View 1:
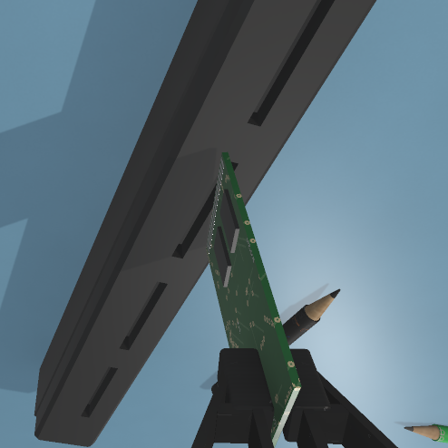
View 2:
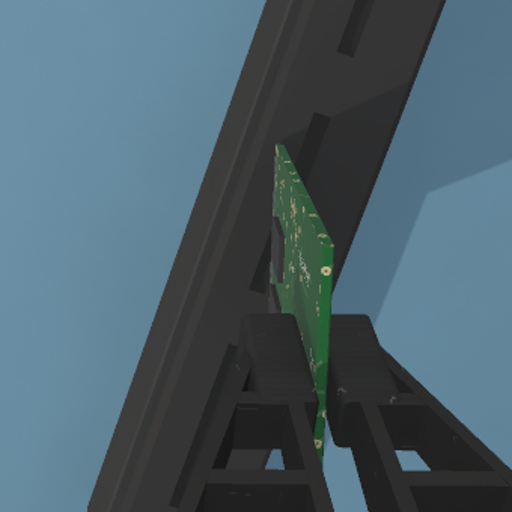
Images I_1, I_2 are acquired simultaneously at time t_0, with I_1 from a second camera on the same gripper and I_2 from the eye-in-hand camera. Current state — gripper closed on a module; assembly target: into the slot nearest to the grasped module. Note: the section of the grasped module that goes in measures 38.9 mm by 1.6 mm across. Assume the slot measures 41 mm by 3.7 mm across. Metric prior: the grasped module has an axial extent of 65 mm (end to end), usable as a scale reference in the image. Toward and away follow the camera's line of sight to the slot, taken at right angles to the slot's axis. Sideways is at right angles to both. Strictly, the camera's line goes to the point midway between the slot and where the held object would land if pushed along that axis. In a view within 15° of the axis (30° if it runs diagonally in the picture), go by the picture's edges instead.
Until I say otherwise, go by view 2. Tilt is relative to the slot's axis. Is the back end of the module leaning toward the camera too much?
Yes
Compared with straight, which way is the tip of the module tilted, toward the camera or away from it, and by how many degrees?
Away from the camera, 4°
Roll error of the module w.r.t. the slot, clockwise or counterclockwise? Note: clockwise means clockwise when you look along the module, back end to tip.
Counterclockwise
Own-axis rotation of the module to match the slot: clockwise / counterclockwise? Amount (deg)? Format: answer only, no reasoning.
17° clockwise
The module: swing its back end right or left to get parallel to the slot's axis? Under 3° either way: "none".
Right
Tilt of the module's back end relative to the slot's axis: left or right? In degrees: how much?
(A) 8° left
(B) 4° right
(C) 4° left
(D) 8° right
C
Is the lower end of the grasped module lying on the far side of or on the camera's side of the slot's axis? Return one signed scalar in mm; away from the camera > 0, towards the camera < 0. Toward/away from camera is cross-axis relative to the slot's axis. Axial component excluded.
+3.3
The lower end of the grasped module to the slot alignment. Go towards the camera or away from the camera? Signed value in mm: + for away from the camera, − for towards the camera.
-3.3
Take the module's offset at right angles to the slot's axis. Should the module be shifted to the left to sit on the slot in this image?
No
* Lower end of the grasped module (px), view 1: (215, 203)
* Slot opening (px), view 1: (202, 213)
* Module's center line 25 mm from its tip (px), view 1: (235, 275)
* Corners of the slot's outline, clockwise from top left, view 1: (225, 160), (238, 163), (182, 258), (171, 256)
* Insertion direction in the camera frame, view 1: [0.00, -0.68, 0.74]
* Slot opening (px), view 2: (289, 204)
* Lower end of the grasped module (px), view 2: (275, 234)
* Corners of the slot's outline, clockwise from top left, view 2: (314, 111), (331, 117), (264, 294), (248, 289)
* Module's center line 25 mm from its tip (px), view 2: (288, 277)
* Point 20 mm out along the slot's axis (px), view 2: (310, 237)
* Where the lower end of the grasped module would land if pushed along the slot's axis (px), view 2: (273, 231)
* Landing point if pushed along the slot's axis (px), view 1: (215, 198)
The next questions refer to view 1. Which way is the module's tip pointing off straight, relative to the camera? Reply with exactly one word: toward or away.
toward
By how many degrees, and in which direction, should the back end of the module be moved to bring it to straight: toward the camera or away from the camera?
3°, toward the camera
